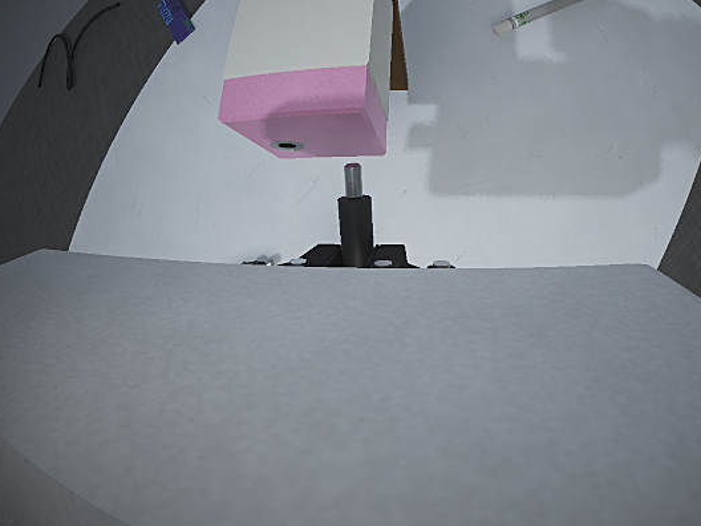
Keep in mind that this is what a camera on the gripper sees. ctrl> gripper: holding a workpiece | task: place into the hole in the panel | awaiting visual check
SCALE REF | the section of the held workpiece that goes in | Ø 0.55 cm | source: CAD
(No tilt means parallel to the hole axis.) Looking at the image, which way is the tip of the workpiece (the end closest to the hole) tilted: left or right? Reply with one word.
left
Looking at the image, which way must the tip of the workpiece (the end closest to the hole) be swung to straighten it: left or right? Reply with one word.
right
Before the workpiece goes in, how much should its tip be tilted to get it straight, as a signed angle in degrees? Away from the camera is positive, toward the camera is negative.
+20°
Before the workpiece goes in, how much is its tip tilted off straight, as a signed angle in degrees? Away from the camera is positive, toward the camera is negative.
-20°
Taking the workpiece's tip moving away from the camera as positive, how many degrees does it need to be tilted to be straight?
20°
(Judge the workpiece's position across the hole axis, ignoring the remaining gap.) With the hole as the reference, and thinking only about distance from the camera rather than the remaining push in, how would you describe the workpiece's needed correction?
Further from the camera
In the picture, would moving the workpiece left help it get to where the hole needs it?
Yes
